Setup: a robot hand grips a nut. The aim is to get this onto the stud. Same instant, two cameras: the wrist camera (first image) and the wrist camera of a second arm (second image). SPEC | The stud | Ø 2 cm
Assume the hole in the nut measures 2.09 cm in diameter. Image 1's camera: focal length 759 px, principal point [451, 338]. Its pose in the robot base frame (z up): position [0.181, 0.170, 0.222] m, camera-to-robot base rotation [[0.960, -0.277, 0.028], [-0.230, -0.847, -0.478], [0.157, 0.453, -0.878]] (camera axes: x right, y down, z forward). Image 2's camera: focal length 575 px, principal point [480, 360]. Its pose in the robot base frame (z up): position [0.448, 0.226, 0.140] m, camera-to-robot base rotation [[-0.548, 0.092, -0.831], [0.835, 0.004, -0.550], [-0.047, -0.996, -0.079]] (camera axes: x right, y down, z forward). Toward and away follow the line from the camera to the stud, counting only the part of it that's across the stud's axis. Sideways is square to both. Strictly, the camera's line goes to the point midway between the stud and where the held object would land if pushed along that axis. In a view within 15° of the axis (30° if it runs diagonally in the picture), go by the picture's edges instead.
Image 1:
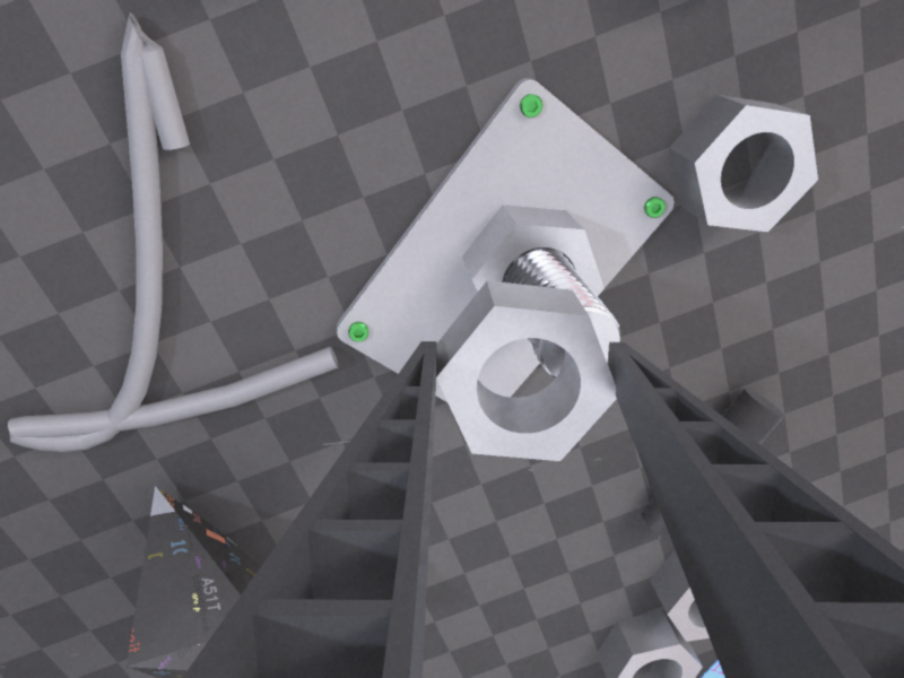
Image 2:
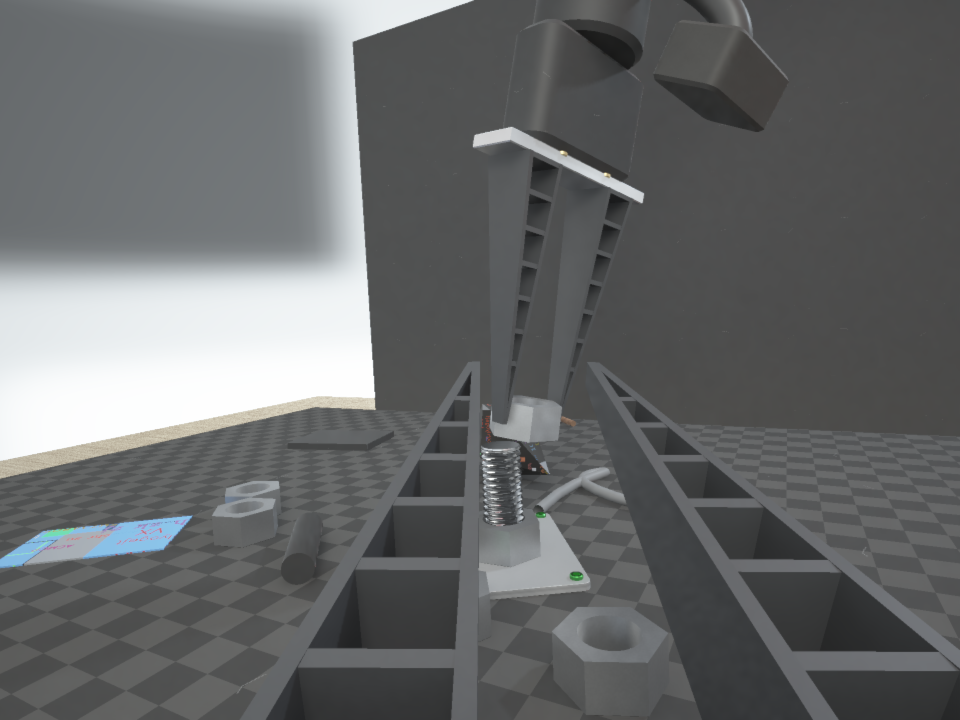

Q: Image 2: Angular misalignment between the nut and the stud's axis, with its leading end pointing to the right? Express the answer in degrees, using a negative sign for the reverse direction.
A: -9
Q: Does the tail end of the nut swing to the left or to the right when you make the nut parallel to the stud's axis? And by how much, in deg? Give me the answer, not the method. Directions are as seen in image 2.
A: 9 degrees left
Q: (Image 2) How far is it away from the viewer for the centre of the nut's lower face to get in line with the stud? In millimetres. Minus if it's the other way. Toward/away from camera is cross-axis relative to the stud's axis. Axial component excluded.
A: -10.4
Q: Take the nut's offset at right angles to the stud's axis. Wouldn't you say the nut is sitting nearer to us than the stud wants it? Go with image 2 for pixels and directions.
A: No
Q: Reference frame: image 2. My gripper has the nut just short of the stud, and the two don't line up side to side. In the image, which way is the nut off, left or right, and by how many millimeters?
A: Right, 11.3 mm
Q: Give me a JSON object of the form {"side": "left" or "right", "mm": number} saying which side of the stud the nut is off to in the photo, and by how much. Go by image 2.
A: {"side": "right", "mm": 11.3}
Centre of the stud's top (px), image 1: [581, 347]
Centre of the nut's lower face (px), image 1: [517, 354]
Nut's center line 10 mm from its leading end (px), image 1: [524, 372]
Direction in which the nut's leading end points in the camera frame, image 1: [-0.05, -0.36, 0.93]
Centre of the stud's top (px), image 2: [500, 445]
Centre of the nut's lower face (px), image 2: [522, 434]
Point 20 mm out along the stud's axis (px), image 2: [498, 404]
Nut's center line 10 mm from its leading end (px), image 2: [525, 414]
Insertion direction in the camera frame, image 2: [0.05, 1.00, 0.08]
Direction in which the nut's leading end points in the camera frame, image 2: [-0.11, 0.99, 0.08]
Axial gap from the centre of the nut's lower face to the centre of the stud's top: 2.7 mm
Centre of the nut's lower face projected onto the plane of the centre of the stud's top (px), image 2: [523, 439]
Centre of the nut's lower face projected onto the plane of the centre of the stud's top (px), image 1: [515, 348]
